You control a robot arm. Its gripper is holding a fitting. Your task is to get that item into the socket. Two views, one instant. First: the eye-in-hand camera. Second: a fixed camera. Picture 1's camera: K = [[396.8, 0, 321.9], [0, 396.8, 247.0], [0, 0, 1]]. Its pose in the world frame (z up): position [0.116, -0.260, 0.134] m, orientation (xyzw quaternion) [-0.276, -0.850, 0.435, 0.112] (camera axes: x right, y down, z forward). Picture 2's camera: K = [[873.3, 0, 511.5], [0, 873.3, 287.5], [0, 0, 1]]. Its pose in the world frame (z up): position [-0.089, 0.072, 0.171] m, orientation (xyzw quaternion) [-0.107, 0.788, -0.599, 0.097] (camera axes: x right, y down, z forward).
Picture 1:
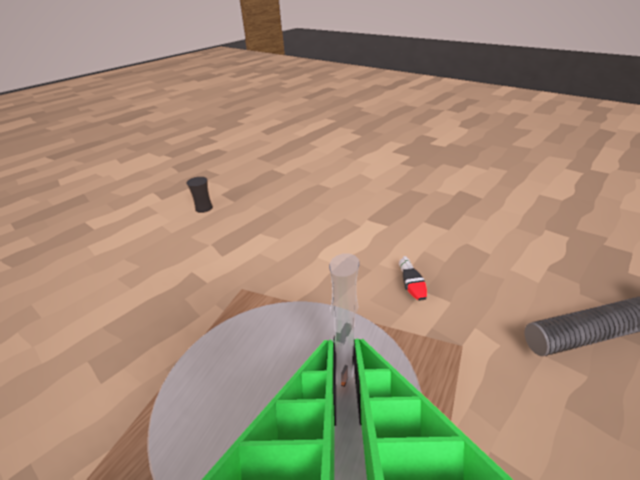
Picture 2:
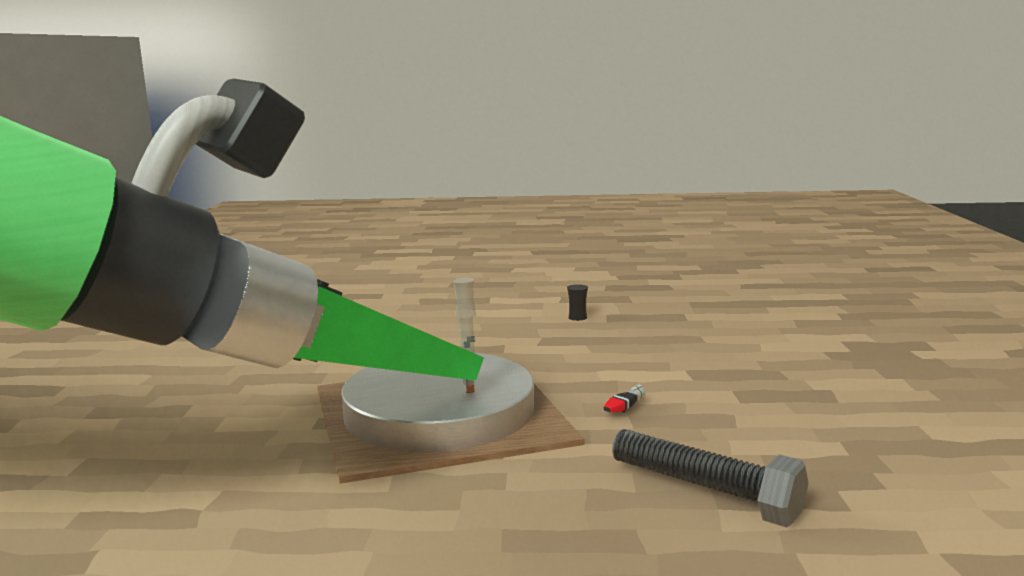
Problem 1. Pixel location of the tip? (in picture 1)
(344, 381)
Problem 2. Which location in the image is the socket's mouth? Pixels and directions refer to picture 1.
(344, 381)
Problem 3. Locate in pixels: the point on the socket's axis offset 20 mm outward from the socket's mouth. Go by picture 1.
(343, 349)
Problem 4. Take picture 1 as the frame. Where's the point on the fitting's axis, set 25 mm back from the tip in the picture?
(344, 341)
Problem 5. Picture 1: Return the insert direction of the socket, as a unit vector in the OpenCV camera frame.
[0.05, 0.80, 0.60]
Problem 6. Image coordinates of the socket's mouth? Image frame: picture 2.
(470, 391)
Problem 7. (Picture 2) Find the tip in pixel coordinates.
(470, 391)
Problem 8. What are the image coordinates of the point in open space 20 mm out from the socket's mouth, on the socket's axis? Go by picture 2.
(469, 356)
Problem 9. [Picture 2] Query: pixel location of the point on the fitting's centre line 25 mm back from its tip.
(467, 347)
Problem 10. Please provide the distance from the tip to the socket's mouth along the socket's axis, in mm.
0.2
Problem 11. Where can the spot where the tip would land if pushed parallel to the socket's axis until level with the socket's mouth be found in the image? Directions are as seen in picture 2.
(470, 391)
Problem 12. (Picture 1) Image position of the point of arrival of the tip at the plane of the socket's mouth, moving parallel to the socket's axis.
(344, 381)
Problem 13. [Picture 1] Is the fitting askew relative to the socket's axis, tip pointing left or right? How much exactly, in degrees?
1 degree left
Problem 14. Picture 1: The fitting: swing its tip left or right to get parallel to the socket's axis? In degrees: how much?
1 degree right
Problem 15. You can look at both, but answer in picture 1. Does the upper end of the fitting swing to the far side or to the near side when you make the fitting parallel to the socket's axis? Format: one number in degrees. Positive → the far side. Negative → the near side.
2
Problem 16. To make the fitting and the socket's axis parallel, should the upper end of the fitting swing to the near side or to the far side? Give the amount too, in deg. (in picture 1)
2 degrees to the far side
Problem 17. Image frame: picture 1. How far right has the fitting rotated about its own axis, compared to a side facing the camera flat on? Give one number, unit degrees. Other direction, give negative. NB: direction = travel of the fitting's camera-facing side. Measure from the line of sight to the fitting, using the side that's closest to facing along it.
-22
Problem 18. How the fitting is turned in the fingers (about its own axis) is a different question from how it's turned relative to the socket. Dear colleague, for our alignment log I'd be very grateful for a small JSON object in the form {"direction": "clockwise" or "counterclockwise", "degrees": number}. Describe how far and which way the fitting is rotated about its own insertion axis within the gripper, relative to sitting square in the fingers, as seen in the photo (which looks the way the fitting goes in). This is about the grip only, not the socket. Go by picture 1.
{"direction": "clockwise", "degrees": 24}
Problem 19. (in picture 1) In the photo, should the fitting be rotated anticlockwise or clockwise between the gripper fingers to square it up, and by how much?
It should be rotated 24° anticlockwise between the fingers.
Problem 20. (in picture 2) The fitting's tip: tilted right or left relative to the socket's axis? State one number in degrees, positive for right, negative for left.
1
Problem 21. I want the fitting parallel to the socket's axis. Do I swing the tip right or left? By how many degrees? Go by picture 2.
1 degree left
